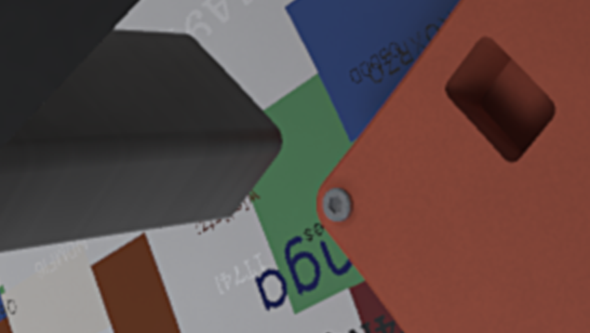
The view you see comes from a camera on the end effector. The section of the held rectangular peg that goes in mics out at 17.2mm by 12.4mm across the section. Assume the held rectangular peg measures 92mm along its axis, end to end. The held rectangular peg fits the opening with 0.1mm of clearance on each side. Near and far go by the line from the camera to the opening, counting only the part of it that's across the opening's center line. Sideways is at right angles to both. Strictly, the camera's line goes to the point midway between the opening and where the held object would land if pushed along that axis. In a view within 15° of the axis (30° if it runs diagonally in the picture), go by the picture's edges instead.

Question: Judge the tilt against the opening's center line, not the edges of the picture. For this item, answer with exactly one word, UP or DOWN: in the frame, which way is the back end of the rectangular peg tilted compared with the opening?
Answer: DOWN
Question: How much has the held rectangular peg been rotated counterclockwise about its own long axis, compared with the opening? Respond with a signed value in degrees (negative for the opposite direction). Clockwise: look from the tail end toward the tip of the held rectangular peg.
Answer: -1
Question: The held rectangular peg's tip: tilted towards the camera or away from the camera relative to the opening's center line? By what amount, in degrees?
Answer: 0°
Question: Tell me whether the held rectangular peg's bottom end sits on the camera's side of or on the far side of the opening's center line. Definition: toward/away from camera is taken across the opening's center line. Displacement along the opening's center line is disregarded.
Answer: Far side
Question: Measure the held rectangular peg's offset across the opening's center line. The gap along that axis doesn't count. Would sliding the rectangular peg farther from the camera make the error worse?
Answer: Yes
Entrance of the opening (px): (499, 98)
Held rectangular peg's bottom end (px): (206, 124)
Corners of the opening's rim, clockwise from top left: (484, 31), (560, 109), (512, 168), (440, 89)
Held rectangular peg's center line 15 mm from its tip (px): (113, 128)
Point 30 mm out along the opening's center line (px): (431, 72)
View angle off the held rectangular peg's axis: 36°
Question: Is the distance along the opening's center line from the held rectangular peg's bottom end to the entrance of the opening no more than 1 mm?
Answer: No
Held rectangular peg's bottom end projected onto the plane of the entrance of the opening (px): (456, 166)
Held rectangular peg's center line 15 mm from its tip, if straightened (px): (115, 113)
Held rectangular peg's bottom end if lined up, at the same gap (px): (266, 14)
